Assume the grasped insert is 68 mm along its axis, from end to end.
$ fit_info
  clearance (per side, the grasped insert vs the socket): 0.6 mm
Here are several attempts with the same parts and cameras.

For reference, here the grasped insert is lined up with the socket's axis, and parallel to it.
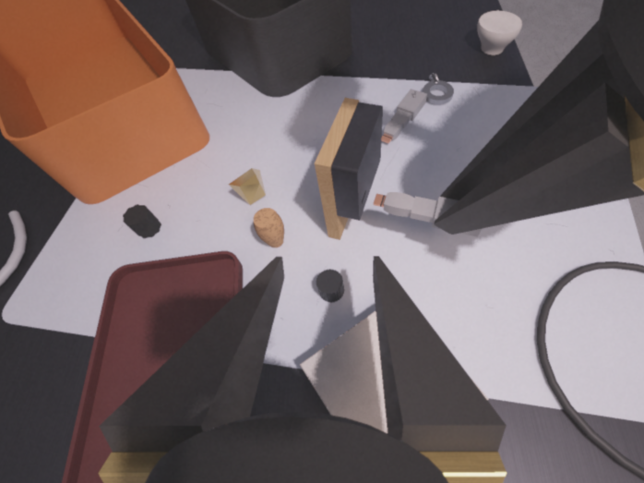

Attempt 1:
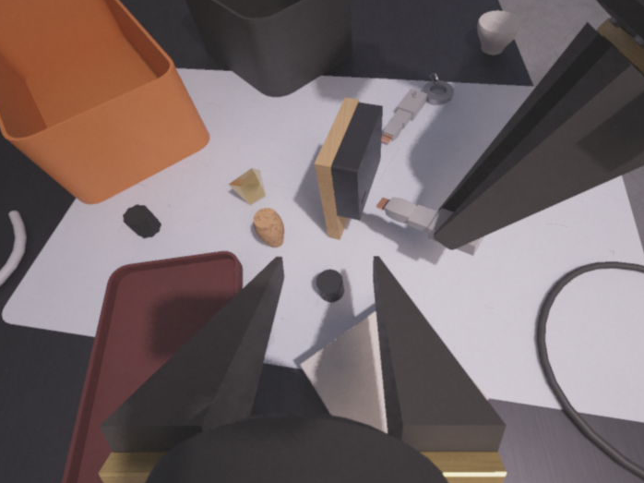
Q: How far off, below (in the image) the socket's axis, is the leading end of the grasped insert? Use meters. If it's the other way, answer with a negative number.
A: +0.0014
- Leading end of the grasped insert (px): (379, 202)
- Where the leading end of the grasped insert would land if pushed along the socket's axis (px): (363, 199)
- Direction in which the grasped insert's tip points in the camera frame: [-0.81, -0.39, 0.44]

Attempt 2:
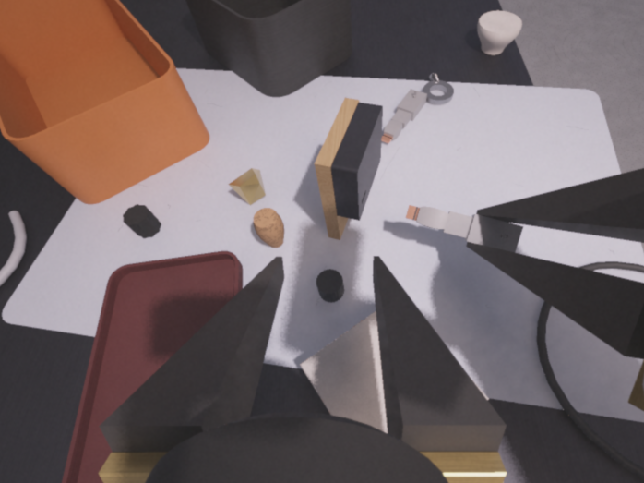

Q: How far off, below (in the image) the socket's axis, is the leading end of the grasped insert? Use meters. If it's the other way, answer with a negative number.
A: +0.0034
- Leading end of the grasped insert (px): (407, 211)
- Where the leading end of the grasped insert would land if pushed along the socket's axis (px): (362, 201)
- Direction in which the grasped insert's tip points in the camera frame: [-0.95, -0.28, 0.15]

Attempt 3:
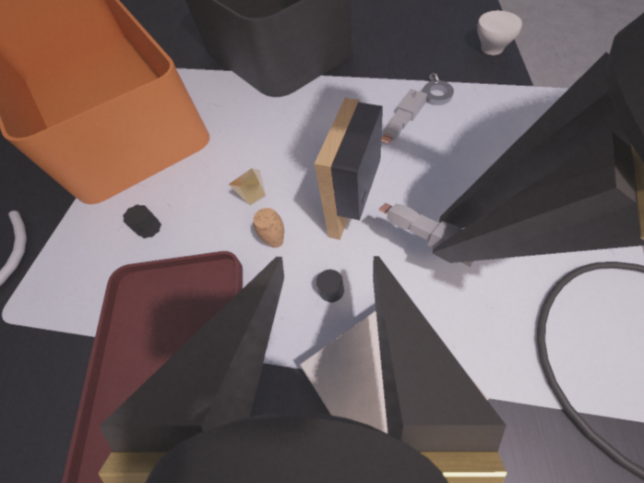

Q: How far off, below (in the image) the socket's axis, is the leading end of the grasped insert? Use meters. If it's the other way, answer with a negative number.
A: +0.0036
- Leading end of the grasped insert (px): (381, 206)
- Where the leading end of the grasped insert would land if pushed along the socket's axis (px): (364, 202)
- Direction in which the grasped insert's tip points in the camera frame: [-0.82, -0.47, 0.34]

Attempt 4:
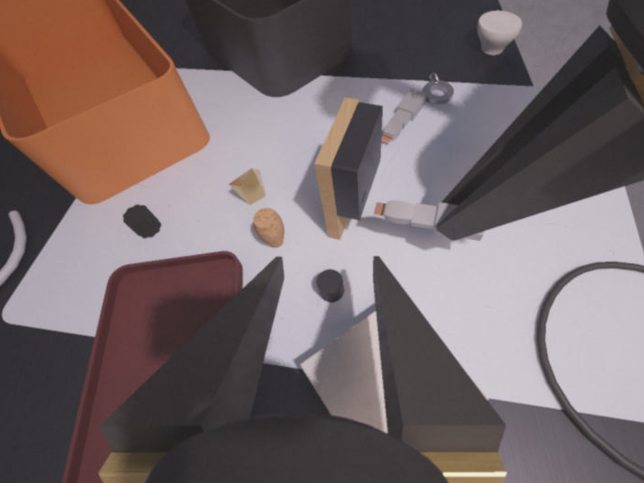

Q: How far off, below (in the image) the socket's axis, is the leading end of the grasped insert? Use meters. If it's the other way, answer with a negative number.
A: +0.0057
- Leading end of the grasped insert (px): (375, 208)
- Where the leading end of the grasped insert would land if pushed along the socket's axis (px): (362, 205)
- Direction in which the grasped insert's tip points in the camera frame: [-0.96, -0.19, 0.23]

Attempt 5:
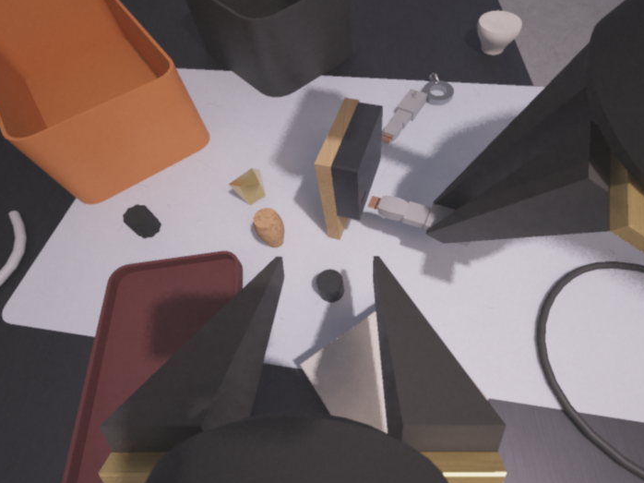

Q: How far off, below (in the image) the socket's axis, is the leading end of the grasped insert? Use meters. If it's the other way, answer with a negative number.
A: +0.0020
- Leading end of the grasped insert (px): (369, 201)
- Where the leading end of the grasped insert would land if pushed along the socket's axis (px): (363, 200)
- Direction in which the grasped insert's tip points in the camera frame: [-0.92, -0.31, 0.23]

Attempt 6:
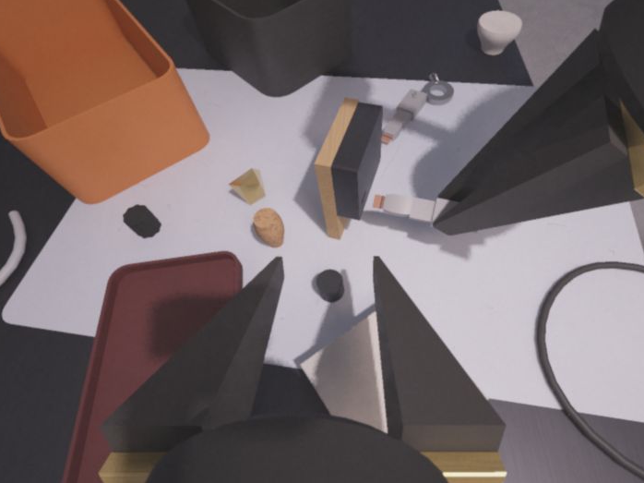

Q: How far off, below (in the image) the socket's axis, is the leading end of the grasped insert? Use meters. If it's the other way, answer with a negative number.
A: +0.0011
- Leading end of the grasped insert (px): (373, 200)
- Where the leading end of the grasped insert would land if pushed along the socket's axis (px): (364, 198)
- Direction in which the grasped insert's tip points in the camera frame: [-0.97, -0.22, 0.13]
